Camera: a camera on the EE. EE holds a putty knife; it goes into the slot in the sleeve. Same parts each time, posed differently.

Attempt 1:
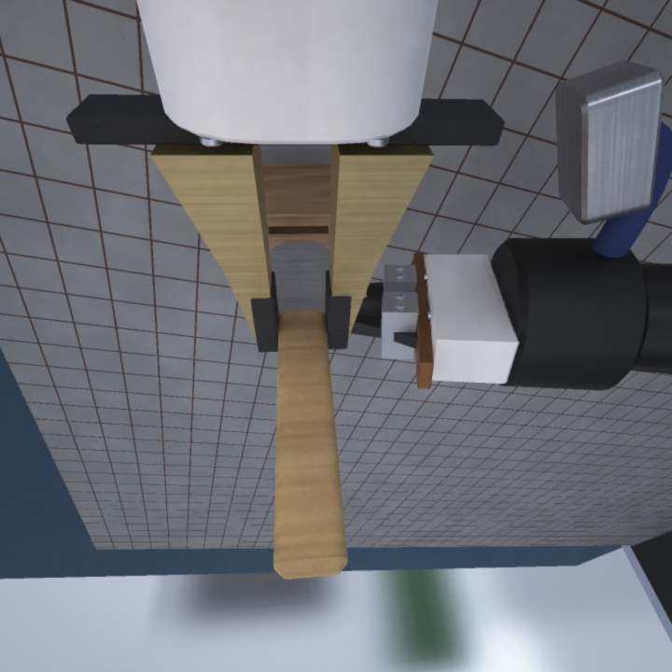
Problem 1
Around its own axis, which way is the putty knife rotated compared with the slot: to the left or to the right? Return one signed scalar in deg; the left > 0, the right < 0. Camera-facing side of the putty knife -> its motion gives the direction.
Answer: 0
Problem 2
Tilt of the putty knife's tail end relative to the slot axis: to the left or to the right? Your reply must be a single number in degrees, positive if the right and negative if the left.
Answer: 0
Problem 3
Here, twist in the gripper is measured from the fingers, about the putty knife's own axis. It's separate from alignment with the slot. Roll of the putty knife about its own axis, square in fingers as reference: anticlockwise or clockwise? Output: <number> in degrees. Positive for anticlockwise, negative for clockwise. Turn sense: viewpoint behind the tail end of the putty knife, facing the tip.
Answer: 0
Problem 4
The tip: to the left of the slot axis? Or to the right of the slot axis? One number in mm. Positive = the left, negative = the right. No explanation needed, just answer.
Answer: 0.0

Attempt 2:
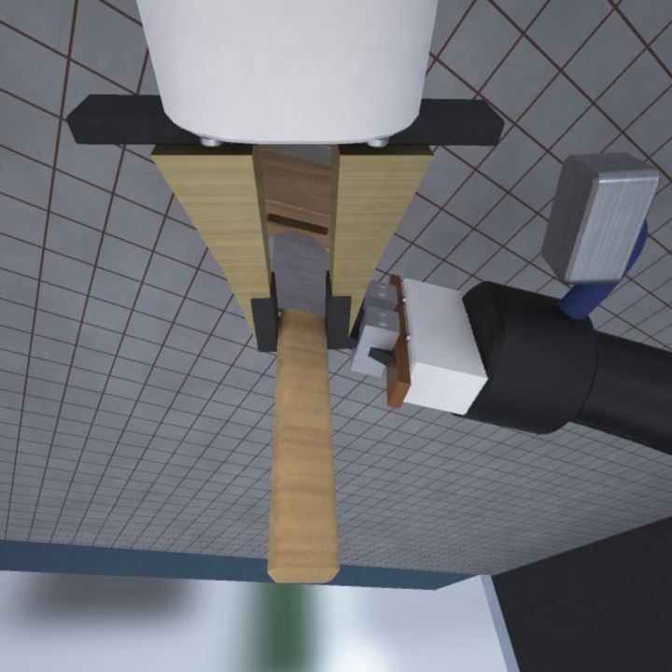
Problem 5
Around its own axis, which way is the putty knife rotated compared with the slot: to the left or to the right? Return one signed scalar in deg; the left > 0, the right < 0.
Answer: -6
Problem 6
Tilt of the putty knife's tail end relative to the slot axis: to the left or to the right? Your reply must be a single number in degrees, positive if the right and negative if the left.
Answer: -1
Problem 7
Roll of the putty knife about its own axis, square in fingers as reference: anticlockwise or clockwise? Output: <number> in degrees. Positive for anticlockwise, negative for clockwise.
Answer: -22
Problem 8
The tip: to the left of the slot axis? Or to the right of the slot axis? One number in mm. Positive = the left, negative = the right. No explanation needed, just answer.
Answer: -1.4

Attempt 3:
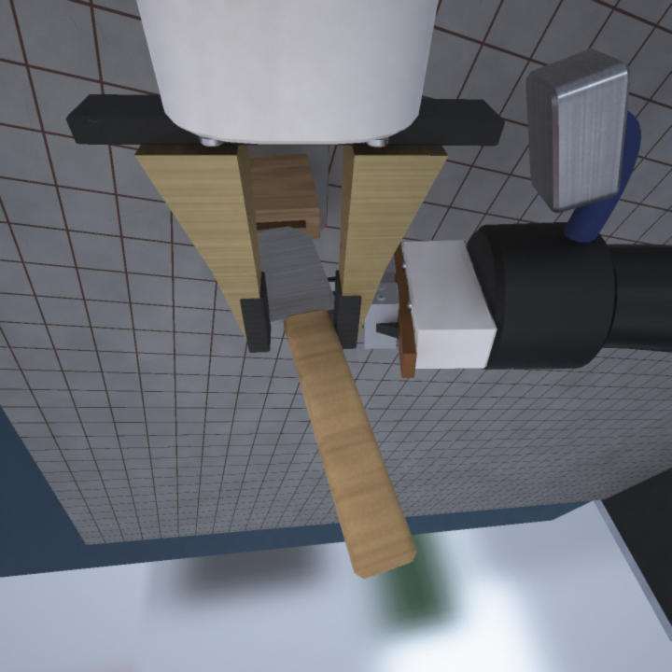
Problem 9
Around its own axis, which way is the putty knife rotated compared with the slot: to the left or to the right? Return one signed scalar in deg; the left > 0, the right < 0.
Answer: 0
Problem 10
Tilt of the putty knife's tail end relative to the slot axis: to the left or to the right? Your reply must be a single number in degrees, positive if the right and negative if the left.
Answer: 8
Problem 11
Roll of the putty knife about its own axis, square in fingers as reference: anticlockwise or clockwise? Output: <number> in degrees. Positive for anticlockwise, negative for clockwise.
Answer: -1
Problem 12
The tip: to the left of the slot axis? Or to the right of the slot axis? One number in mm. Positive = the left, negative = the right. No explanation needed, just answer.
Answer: 0.1
